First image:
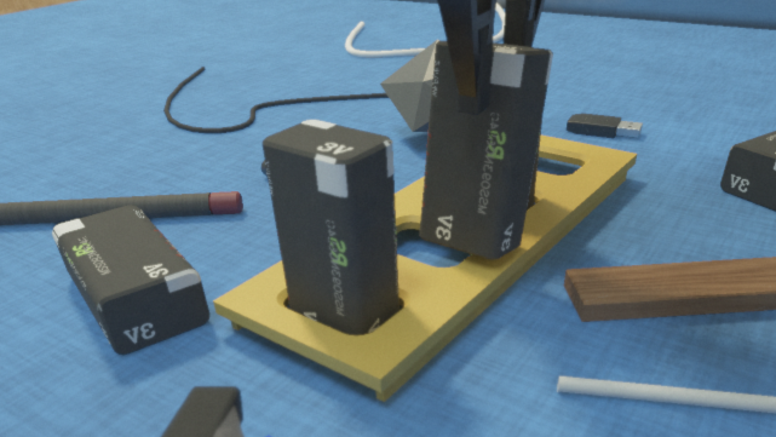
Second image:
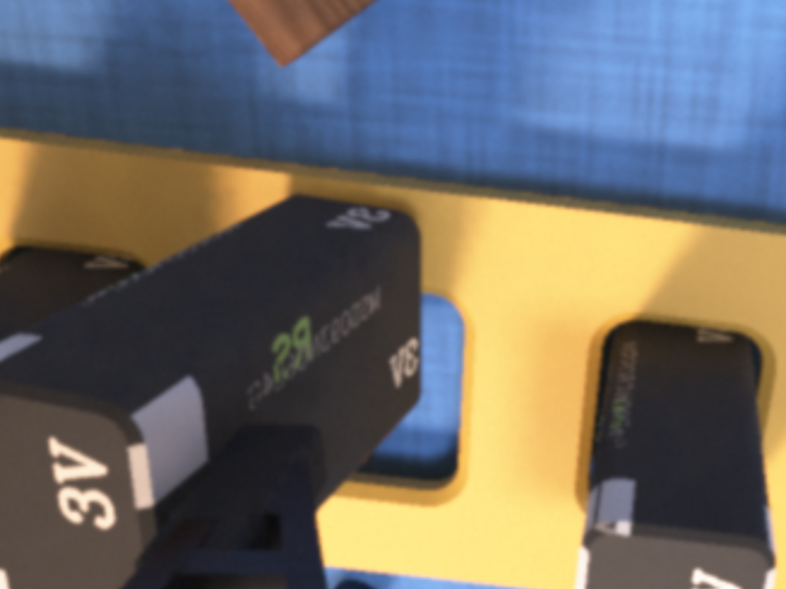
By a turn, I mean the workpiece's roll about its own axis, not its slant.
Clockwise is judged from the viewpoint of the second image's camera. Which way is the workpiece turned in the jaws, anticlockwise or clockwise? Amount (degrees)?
Clockwise, 6°
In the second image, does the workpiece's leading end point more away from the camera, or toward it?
Away
